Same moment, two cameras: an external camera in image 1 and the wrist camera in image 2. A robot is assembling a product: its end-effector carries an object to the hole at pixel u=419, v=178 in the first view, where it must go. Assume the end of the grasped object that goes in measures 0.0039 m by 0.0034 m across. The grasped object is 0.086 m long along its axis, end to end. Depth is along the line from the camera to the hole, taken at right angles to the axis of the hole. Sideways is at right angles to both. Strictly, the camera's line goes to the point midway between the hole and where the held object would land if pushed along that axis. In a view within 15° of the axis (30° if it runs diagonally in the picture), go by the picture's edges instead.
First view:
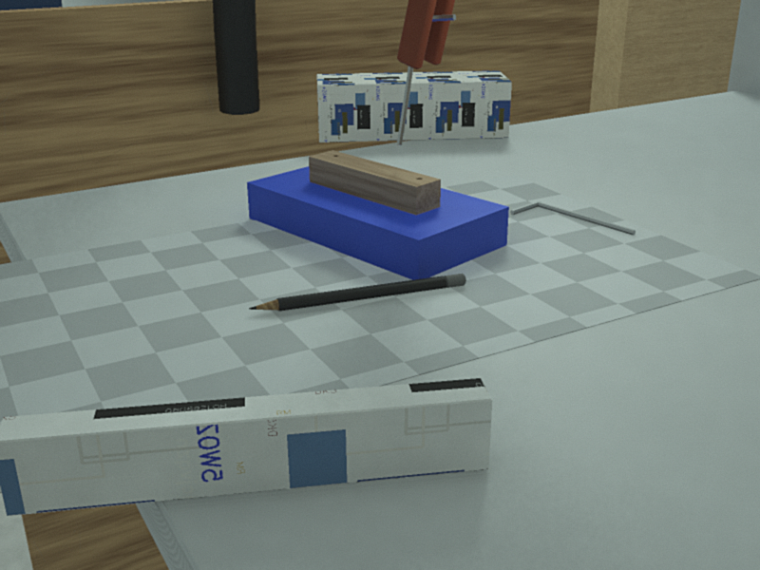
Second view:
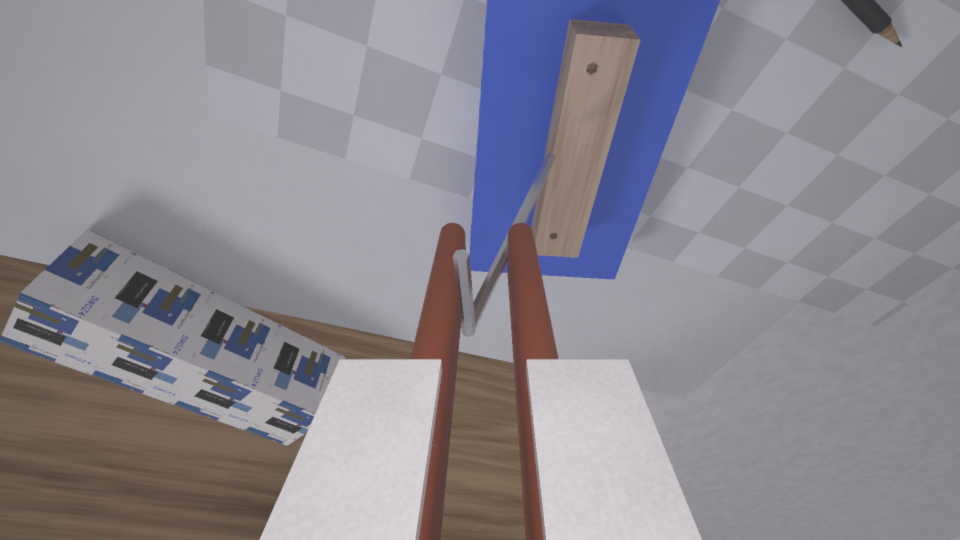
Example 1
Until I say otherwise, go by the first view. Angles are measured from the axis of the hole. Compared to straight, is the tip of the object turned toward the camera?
Yes

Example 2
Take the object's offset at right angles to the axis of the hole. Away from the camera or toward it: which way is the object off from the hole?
away

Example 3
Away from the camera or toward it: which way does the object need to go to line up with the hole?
toward

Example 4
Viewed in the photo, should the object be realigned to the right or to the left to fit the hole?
Right

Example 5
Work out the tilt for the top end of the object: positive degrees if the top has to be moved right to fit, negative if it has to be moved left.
-8°
